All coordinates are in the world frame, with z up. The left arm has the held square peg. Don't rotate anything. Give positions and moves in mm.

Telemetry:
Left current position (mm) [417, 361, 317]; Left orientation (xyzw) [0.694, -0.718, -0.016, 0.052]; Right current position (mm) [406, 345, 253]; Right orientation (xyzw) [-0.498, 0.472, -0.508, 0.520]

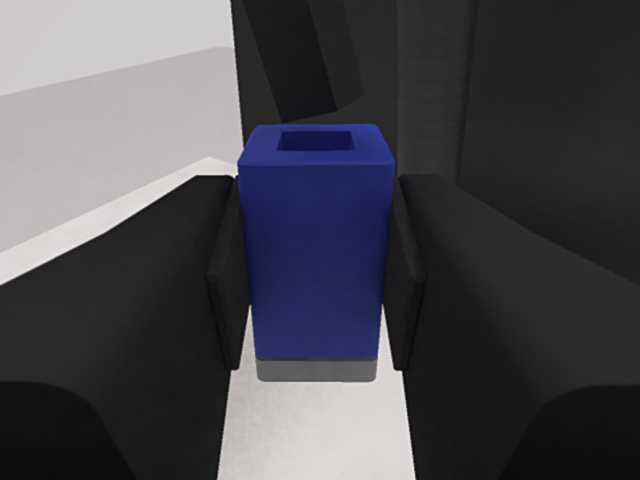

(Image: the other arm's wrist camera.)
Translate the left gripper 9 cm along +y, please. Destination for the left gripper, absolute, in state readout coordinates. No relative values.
[417, 451, 317]
